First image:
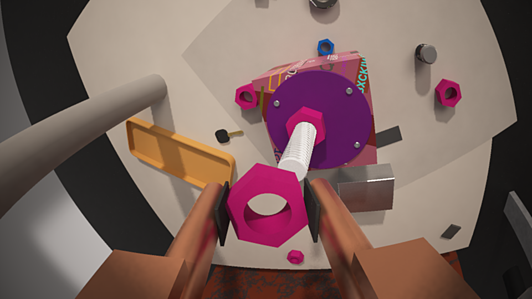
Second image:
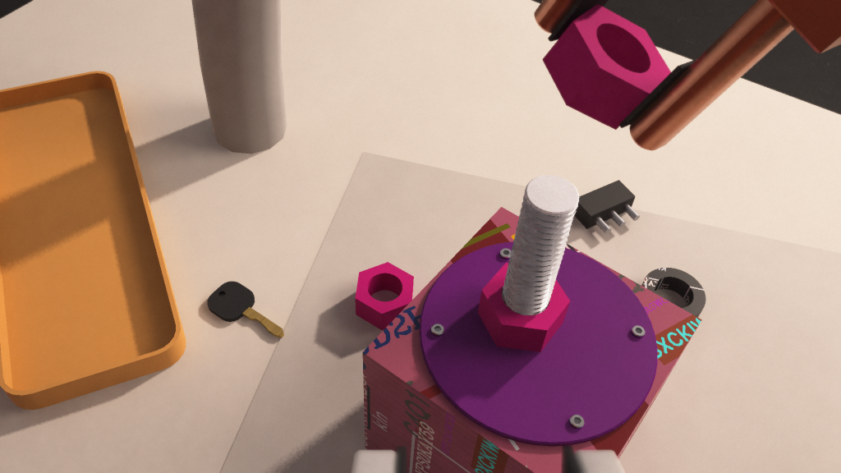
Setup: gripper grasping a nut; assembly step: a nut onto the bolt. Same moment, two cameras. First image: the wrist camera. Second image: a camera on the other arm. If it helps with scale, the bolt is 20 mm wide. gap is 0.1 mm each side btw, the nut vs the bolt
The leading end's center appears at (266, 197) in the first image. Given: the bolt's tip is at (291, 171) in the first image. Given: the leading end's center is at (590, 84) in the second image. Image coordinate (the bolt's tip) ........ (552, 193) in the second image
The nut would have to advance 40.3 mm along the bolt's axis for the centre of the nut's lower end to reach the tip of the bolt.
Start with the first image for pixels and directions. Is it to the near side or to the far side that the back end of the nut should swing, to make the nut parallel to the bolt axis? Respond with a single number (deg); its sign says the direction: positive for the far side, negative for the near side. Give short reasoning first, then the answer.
Leading end at (266, 197)
10 mm back along its center line: (267, 207)
If it were straight, that would be at (260, 211)
The difference has a component of 5.1 px to the near side
At about 1.47 px/mm, that's 5.1 / 1.47 = 3.5 mm
Its back end leans asin(3.5 / 10) = 20° that way, so its leading end points to the far side
Answer: +20
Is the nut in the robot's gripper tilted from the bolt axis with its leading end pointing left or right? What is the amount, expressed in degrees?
12 degrees left
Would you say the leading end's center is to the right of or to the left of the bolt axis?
Left
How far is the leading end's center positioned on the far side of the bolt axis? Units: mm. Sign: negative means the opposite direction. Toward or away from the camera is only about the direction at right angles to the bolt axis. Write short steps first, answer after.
The first image: leading end at (266, 197), bolt at (291, 171)
The second image: leading end at (590, 84), bolt at (552, 193)
Let g be the gap along the axis, d the offset away from the first image's camera, and s the offset to the right in the first image
s ≈ -7.3 mm
In the first image it looks 16.0 mm out along the axis: 0.59 g + 0.8 d + 0.03 s = 16.0
In the second image it looks 36.7 mm out along the axis: 0.71 g - 0.44 d - 0.56 s = 36.7
Solving: g = 40.1 mm, d = -9.3 mm
Answer: -9.3
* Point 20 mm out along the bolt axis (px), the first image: (284, 190)
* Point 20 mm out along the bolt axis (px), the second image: (563, 152)
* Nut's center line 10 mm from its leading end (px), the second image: (609, 63)
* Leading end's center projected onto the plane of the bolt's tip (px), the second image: (566, 173)
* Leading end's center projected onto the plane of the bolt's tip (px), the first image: (285, 155)
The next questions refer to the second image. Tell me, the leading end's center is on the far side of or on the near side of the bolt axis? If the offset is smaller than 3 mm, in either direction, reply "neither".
Far side
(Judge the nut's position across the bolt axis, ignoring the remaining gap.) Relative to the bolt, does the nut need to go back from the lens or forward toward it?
Forward toward the lens, 11.7 mm.
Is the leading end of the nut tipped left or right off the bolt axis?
Left
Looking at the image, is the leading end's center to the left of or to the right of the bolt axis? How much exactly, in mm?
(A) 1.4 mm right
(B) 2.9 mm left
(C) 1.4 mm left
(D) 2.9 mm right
D
